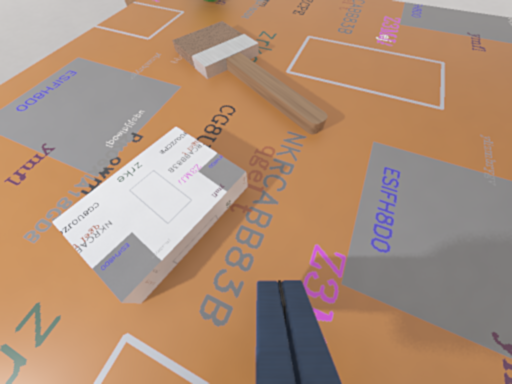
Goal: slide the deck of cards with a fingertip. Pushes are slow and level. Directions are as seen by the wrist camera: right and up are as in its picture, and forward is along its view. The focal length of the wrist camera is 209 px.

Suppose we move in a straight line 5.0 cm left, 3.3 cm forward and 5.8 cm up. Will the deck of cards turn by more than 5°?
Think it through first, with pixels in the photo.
The push goes from [279, 300] to [199, 188].
In the photo, it goes mostly up.
The center of mass is at [161, 202]. Projected to the push's height, it's at [157, 198].
The push's line passes right of the center of mass.
Pushing up, right of the center of mass, turns it counterclockwise.
Answer: Yes

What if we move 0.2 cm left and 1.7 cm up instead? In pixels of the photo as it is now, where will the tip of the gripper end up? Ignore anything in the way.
[275, 266]
